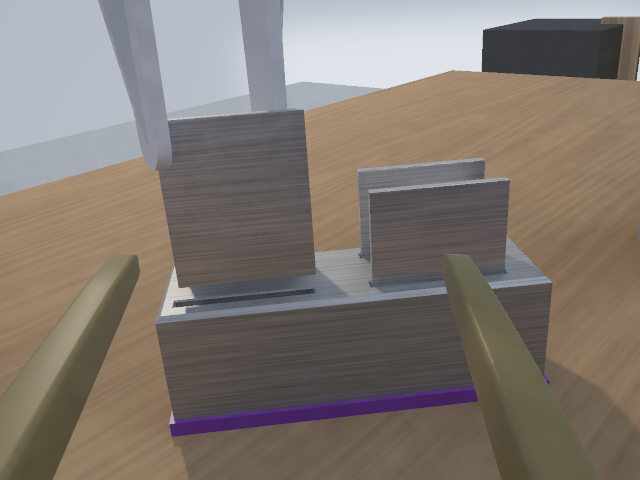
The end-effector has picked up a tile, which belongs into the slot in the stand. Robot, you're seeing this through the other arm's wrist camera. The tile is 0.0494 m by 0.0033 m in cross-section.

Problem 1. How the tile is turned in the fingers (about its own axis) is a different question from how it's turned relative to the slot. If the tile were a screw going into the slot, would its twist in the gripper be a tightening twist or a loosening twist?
It would be a tightening twist of 27 degrees.
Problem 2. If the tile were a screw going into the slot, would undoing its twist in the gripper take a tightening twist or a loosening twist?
It would take a loosening twist of 27 degrees.
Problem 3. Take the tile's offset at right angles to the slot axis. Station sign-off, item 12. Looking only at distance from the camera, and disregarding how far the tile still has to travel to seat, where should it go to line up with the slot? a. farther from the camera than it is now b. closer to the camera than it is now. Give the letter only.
b
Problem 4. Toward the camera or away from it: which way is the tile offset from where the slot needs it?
Away
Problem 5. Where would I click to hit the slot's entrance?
(244, 296)
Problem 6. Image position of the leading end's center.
(248, 279)
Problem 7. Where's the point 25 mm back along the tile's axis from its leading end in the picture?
(240, 215)
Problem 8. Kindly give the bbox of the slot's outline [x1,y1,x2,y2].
[173, 287, 314, 306]
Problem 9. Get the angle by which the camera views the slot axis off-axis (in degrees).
62
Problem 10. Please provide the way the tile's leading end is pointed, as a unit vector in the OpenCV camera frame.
[0.06, 0.92, 0.40]
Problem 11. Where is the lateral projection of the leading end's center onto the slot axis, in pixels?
(242, 282)
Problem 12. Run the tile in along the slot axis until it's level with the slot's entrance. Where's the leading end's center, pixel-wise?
(249, 294)
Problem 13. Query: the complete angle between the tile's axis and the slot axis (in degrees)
0
